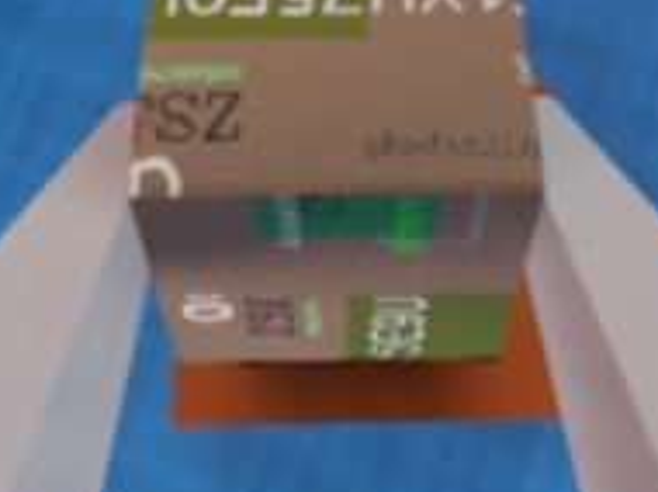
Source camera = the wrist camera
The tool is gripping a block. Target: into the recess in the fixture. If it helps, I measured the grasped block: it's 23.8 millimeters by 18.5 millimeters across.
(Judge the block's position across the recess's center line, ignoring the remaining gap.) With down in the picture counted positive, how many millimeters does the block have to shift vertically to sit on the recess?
-2.6 mm
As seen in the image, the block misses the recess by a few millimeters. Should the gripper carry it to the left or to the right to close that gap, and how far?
To the right, 2.1 mm
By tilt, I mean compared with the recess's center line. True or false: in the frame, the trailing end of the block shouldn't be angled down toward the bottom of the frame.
False
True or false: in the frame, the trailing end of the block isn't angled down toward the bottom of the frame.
True
